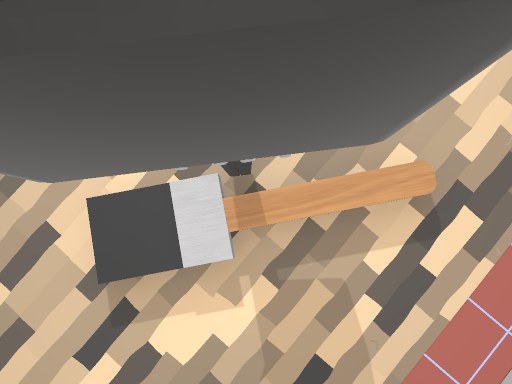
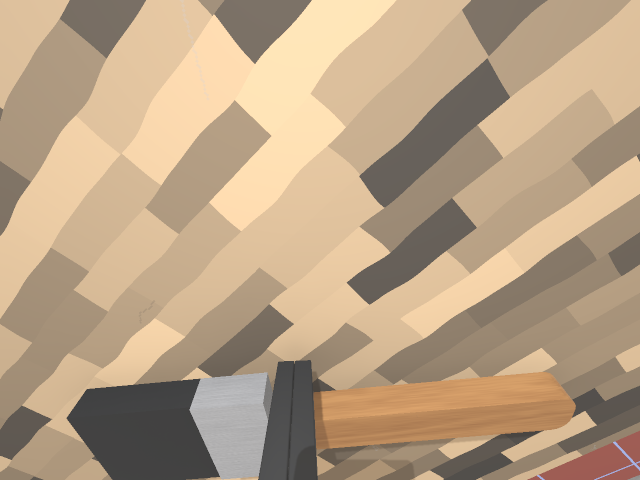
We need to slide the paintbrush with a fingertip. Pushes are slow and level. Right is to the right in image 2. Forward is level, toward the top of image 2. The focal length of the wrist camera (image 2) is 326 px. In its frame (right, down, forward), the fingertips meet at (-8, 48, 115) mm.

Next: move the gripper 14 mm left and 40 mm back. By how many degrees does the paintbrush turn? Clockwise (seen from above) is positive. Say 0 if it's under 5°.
0
